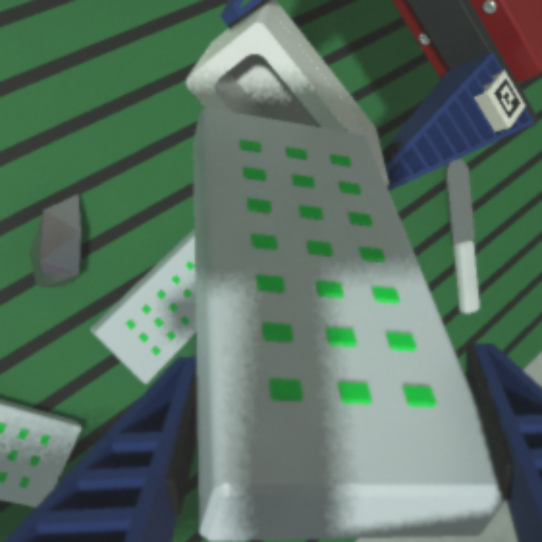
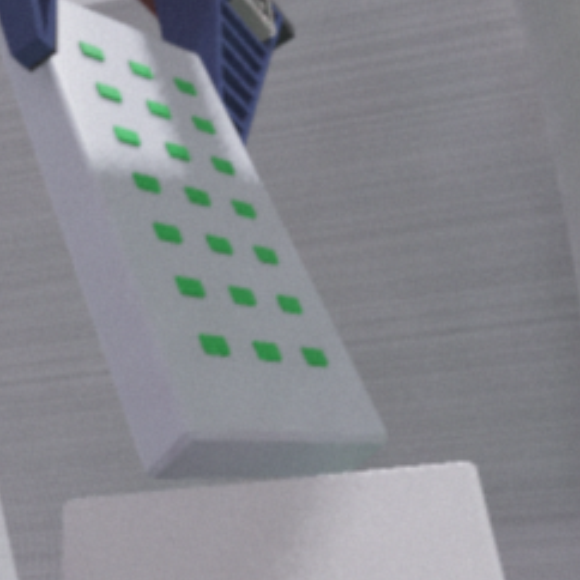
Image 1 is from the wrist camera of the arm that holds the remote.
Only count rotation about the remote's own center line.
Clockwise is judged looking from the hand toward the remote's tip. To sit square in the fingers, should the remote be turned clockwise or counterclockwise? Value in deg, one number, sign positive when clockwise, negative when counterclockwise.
-19

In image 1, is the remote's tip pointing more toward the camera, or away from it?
away

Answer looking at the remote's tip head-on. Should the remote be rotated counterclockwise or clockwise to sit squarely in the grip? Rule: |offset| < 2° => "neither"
clockwise
